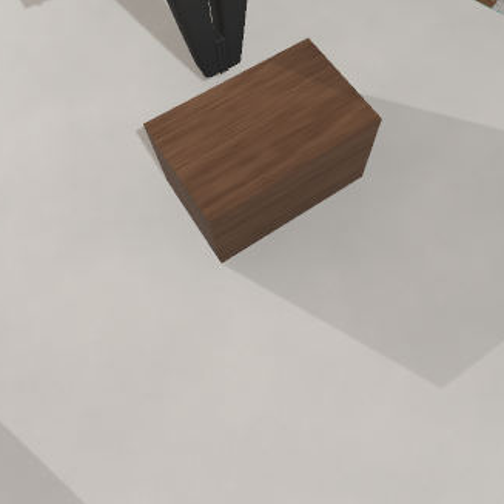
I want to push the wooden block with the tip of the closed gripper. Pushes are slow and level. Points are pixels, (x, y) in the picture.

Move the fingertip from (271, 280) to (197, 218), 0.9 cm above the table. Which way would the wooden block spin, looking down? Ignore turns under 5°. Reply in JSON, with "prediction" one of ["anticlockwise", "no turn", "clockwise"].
{"prediction": "clockwise"}
